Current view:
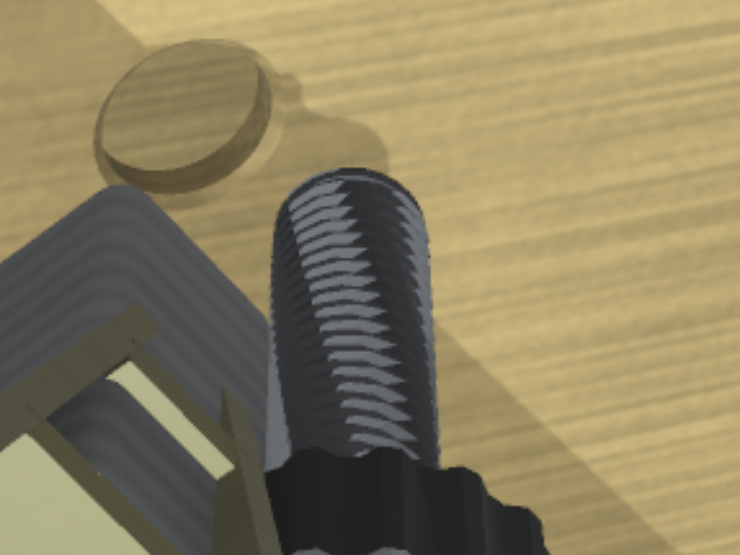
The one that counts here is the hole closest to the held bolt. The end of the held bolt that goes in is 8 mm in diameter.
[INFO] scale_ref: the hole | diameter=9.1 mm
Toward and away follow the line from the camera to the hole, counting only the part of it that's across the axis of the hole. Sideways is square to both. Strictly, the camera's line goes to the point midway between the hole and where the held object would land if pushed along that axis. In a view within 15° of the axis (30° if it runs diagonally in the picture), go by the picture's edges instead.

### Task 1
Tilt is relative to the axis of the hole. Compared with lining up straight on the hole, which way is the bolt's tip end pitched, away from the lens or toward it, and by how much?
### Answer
Away from the lens, 14°
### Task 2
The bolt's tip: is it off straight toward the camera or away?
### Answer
Away, by 14°.
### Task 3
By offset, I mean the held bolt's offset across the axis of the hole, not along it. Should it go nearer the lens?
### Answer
Yes
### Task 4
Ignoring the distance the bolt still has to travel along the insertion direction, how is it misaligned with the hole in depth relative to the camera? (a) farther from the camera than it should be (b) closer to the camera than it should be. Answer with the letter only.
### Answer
a
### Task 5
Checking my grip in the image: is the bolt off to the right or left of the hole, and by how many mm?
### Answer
Right, 4.2 mm
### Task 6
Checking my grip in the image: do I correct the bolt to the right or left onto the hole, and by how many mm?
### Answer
Left, 4.2 mm
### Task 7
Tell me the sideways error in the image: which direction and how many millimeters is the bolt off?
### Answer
Right, 4.2 mm
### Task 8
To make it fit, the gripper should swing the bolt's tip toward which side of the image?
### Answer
Left
